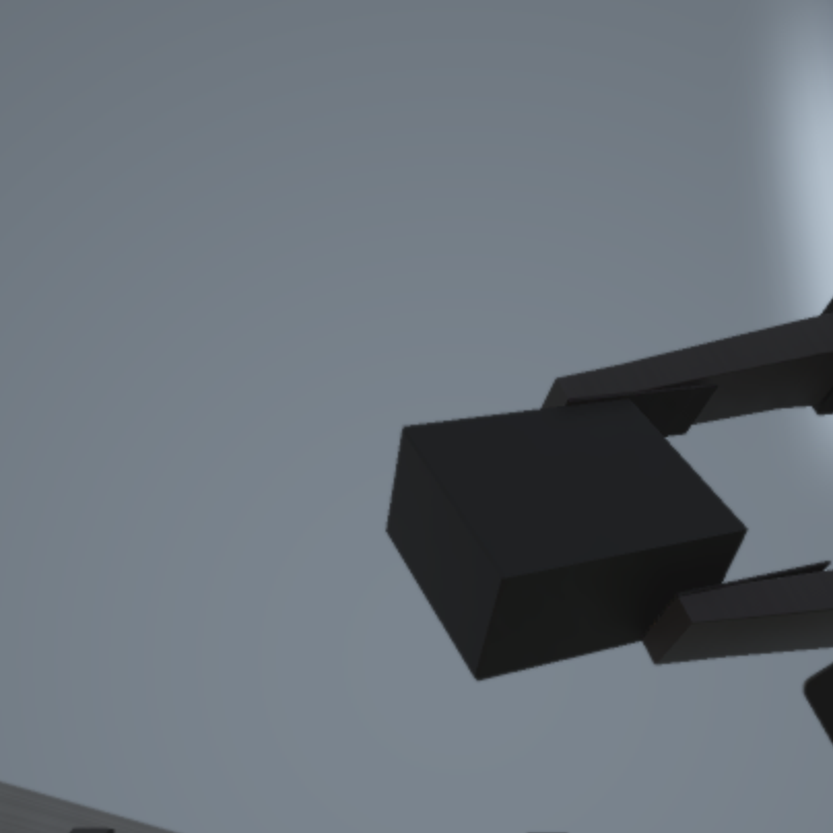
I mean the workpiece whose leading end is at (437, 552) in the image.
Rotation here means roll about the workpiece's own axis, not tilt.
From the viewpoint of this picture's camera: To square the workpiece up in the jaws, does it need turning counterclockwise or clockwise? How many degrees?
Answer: clockwise, 13 degrees
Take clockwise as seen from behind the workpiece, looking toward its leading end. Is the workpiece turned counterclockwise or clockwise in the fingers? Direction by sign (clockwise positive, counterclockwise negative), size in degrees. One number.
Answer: 13
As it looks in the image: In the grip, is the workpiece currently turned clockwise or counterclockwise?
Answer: counterclockwise
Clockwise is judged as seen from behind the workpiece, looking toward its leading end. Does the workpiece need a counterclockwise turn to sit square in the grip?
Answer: yes
